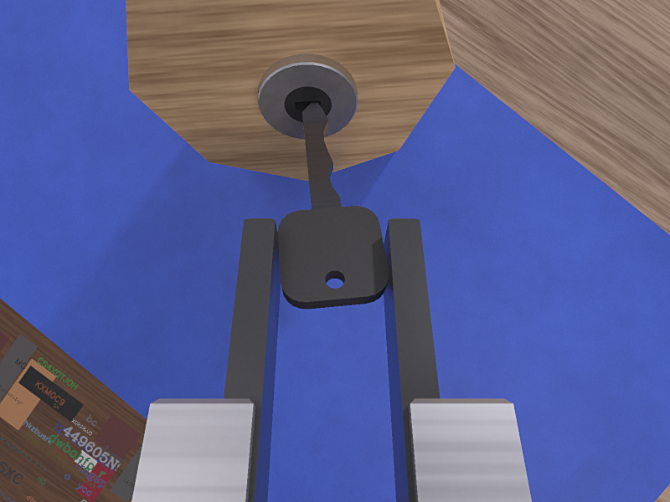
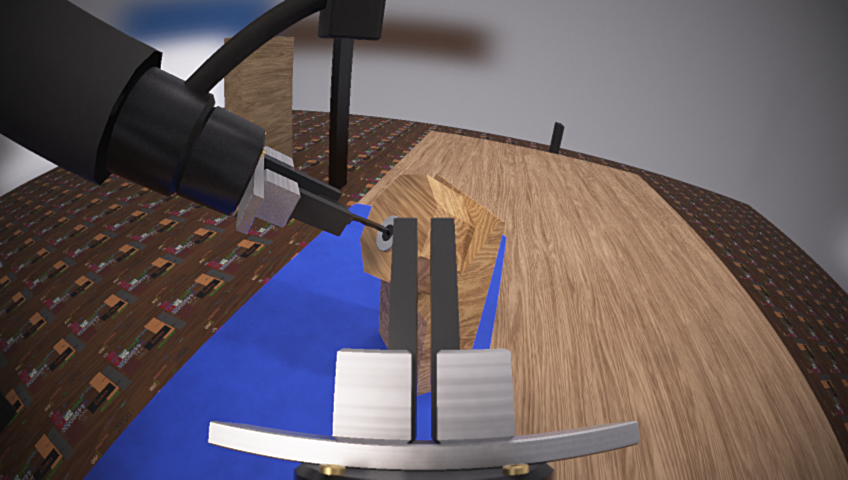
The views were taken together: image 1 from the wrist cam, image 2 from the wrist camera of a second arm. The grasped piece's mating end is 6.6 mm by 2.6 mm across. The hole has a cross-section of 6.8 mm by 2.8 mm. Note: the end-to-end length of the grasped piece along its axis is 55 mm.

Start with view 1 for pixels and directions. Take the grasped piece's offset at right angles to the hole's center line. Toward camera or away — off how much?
1.7 mm toward the camera.

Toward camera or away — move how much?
1.7 mm away from the camera.

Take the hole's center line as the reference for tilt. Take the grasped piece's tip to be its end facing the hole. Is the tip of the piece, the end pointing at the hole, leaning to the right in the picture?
No

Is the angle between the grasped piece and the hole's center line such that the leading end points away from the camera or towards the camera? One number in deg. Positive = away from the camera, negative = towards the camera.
0
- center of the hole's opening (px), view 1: (308, 105)
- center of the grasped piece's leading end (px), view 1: (314, 107)
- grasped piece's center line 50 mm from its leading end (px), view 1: (334, 278)
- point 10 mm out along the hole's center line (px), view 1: (308, 133)
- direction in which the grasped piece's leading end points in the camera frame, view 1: [-0.10, -0.86, 0.50]
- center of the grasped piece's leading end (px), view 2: (387, 230)
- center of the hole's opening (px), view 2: (387, 232)
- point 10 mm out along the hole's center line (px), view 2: (376, 227)
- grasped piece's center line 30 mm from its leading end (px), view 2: (352, 216)
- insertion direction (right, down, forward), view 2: [0.71, 0.32, 0.63]
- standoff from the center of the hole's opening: 2.5 mm
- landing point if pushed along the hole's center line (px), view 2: (389, 232)
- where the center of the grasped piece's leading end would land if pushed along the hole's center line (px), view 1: (314, 100)

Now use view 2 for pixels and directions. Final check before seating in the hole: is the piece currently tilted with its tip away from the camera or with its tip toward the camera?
It is tilted with its tip 4° away from the camera.

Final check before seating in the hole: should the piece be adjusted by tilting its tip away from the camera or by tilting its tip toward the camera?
It should be adjusted by tilting its tip 4° toward the camera.
